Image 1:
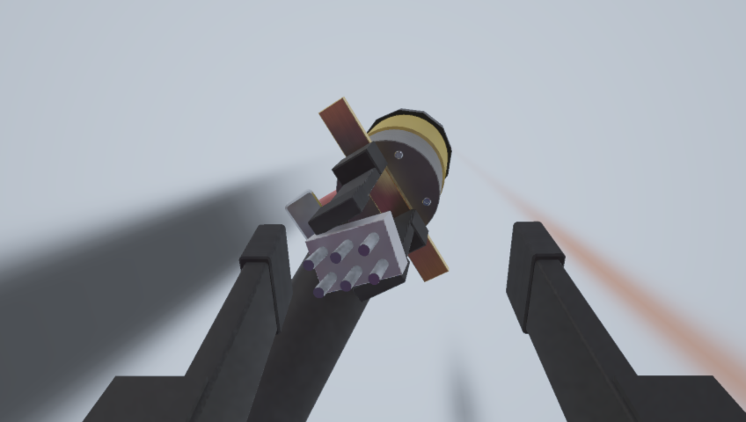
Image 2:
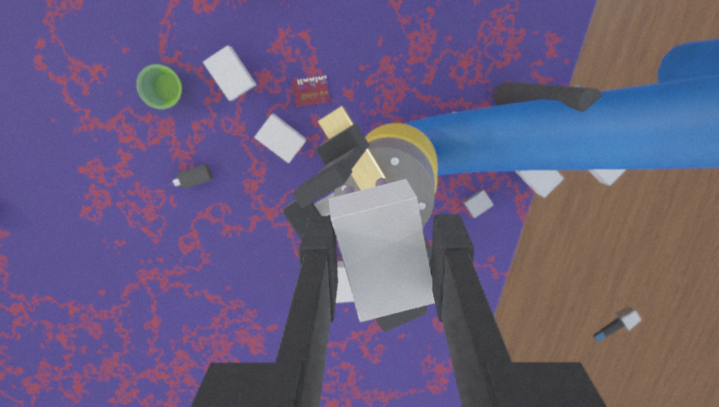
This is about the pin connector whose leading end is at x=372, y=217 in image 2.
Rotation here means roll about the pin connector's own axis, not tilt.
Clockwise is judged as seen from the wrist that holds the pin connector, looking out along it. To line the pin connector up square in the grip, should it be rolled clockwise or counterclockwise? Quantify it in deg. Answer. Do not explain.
clockwise, 12 deg
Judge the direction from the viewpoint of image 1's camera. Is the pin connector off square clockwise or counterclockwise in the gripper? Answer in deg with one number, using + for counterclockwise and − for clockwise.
-12
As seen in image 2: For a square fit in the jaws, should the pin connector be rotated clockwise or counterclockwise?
clockwise
